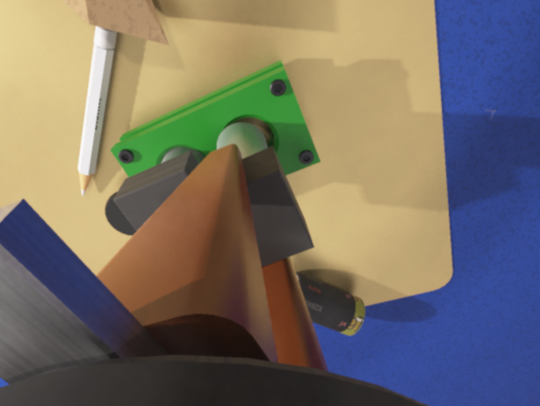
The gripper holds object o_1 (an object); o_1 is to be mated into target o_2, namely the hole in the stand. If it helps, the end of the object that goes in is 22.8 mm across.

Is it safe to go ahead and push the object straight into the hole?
Not yet. Swing the object's rear end 3 degrees left, pivoting on its tip. Shift the object 4 mm right and 1 mm to the near side. Then guide it straight in.
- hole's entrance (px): [249, 143]
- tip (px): [241, 146]
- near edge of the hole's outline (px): [249, 118]
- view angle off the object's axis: 23 degrees
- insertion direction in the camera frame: [0.00, -0.51, 0.86]
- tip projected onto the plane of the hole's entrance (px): [241, 144]
